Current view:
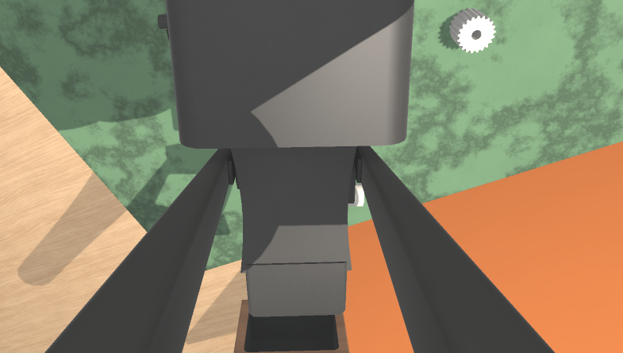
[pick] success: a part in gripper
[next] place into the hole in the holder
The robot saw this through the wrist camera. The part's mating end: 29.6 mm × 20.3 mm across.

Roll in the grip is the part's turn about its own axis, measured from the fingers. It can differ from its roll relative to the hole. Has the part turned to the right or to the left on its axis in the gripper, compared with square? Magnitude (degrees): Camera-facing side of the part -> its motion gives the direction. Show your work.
Across its tip, its midline runs from [253, 295] to [340, 292]
Square in the fingers, that would run from [253, 295] to [340, 292]
So it's rolled about 0°
So: 0°
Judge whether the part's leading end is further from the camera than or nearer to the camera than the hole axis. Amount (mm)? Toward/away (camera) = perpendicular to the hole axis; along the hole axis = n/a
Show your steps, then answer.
Tip at [297, 294], hole at [291, 325]
Gap along the axis ≈ 11.8 mm
Pushed straight in, it lands at [297, 321]
Its miss has a component of 4.1 px further from the camera
Scale that way ≈ 2.26 px/mm
Offset = 4.1 / 2.26 = 1.8 mm
So: further, 1.8 mm
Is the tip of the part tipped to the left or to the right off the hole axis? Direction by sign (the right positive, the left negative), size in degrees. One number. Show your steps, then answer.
Tip at [297, 294]
50 mm back along its center line: [294, 151]
If it were straight, that would be at [294, 151]
The difference has a component of 0.7 px to the left
At about 3.6 px/mm, that's 0.7 / 3.6 = 0.2 mm
Its back end leans asin(0.2 / 50) = 0° that way
So: 0
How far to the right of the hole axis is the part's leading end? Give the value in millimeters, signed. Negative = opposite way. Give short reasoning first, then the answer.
Tip at [297, 294], hole at [291, 325]
Gap along the axis ≈ 11.8 mm
Pushed straight in, it lands at [297, 321]
Its miss has a component of 5.9 px to the right
Scale that way ≈ 2.98 px/mm
Offset = 5.9 / 2.98 = 2.0 mm
So: +2.0
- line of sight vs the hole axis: 45°
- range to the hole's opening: 14.8 cm
